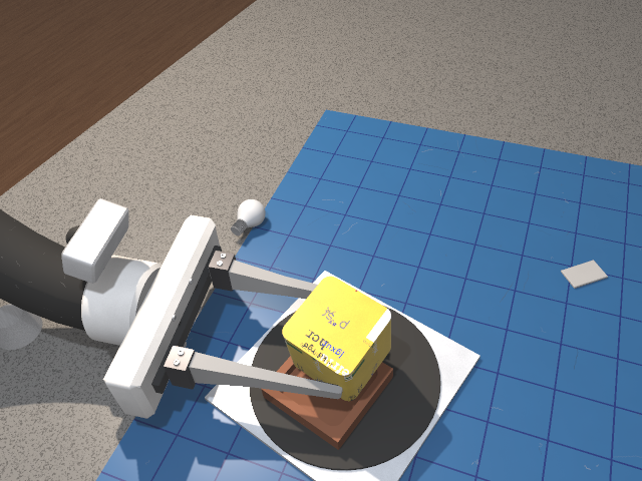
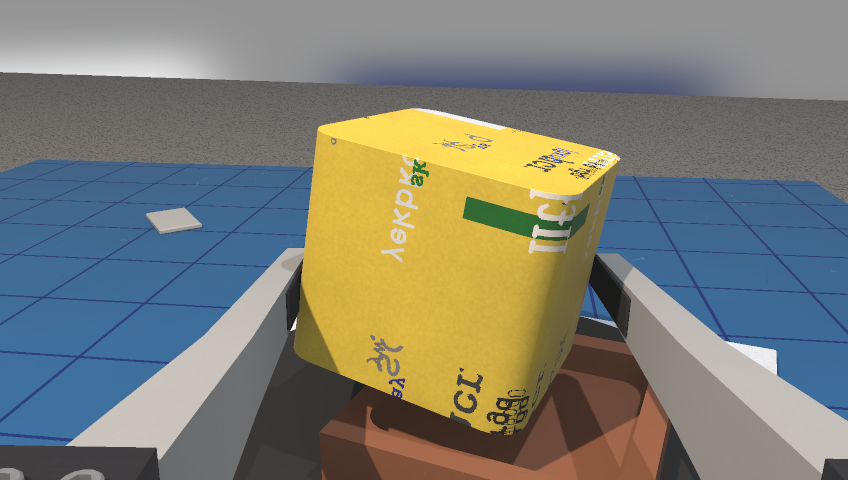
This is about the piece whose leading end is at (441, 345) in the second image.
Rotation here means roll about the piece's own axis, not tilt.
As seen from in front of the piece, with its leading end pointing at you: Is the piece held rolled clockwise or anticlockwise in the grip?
Anticlockwise

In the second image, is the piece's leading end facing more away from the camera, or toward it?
Away

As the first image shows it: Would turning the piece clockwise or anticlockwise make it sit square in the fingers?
Anticlockwise

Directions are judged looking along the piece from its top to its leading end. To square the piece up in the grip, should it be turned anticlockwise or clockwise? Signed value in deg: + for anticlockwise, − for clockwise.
24
